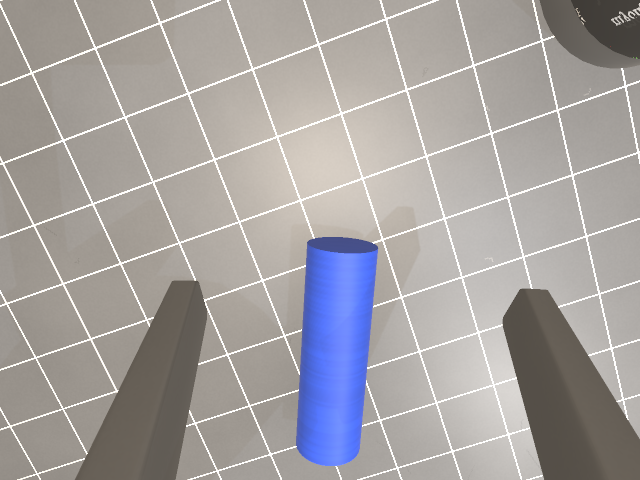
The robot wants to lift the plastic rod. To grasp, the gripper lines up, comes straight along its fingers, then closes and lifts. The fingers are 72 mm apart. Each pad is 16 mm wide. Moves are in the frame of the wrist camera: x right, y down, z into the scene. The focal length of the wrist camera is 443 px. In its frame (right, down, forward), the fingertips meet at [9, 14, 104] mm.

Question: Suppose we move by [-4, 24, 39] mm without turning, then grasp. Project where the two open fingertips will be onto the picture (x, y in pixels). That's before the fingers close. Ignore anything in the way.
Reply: [224, 355] and [447, 360]

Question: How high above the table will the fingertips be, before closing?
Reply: 14 mm

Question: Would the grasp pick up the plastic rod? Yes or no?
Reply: Yes
